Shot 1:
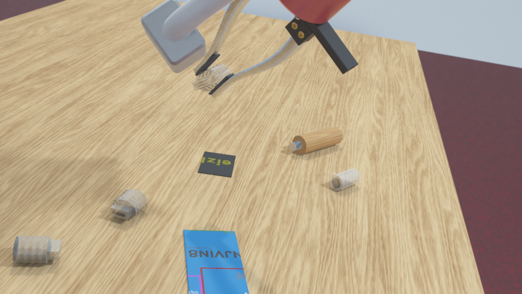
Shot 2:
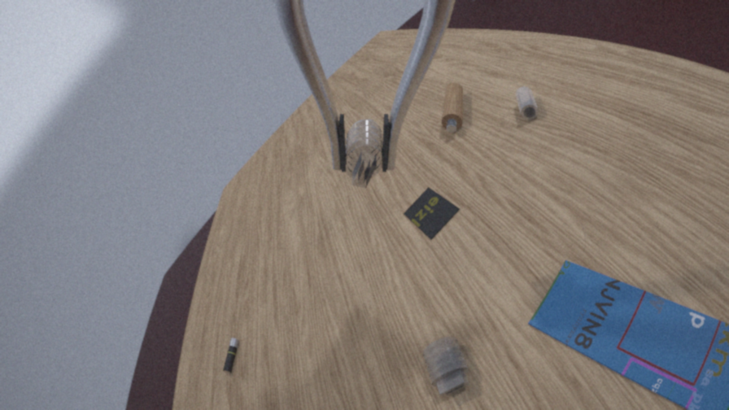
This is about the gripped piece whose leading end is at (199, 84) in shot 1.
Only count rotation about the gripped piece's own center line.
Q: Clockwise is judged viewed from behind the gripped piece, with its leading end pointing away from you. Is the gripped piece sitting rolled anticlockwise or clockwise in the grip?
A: anticlockwise
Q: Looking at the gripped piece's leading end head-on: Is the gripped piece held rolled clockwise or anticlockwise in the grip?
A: clockwise
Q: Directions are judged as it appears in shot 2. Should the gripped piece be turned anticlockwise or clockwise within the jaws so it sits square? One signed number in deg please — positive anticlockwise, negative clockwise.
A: 18
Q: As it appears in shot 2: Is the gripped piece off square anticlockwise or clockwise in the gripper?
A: clockwise
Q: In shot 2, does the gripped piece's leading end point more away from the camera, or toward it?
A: toward
